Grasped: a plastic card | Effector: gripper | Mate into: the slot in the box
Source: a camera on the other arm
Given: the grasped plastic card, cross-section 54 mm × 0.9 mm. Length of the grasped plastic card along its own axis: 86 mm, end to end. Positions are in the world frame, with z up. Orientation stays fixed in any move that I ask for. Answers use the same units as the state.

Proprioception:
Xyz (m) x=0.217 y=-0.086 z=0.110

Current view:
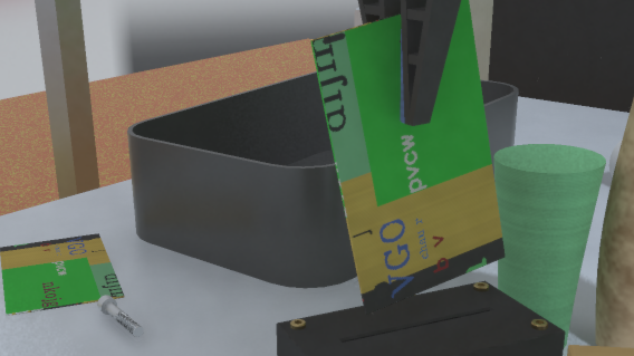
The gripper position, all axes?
x=0.217 y=-0.086 z=0.110
